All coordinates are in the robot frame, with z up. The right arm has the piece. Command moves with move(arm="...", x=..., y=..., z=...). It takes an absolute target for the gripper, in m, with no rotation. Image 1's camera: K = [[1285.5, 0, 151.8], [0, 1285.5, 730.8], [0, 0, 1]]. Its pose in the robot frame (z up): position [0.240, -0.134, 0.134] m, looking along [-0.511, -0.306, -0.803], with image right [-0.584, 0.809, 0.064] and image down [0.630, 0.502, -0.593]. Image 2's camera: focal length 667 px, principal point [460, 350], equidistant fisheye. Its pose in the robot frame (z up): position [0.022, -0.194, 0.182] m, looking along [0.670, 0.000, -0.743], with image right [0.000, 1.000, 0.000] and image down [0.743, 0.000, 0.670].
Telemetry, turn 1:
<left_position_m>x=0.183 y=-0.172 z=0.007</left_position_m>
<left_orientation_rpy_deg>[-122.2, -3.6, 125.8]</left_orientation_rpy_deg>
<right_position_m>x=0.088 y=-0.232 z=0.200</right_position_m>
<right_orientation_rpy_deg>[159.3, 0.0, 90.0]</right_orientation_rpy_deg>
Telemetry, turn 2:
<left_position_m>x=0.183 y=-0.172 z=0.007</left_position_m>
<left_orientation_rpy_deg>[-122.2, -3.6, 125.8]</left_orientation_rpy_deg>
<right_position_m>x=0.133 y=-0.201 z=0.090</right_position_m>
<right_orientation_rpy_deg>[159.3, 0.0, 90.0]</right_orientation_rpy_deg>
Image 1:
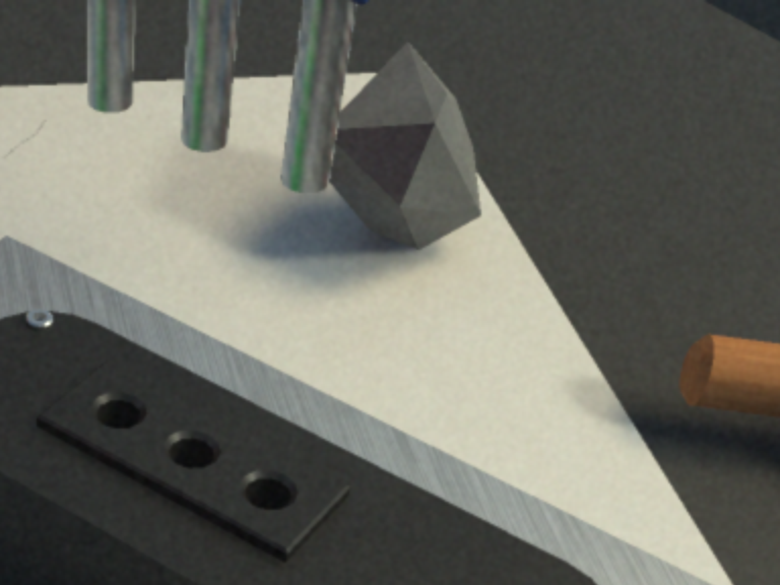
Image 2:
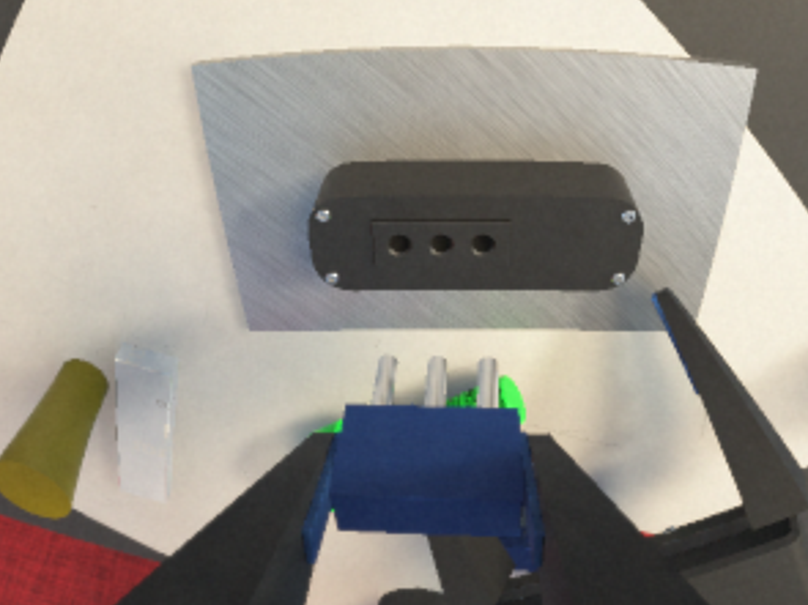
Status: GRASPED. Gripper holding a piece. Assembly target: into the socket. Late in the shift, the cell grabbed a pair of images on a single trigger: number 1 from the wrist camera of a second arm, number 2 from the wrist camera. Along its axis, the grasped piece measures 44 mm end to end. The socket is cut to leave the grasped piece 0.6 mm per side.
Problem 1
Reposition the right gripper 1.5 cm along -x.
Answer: move(arm="right", x=0.118, y=-0.201, z=0.090)
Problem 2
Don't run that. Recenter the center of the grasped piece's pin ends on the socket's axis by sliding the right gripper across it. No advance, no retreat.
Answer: move(arm="right", x=0.128, y=-0.201, z=0.090)
